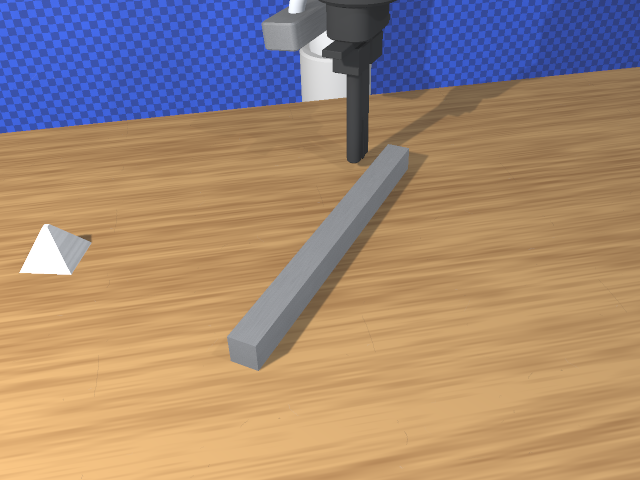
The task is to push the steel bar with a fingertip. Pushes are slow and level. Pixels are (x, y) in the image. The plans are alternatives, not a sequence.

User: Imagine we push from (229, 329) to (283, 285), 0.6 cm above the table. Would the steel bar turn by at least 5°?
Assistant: No

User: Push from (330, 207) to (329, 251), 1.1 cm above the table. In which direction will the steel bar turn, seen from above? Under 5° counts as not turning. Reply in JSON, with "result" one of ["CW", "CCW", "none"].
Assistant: {"result": "none"}

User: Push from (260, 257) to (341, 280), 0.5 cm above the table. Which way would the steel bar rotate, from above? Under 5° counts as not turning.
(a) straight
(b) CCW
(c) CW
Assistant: b
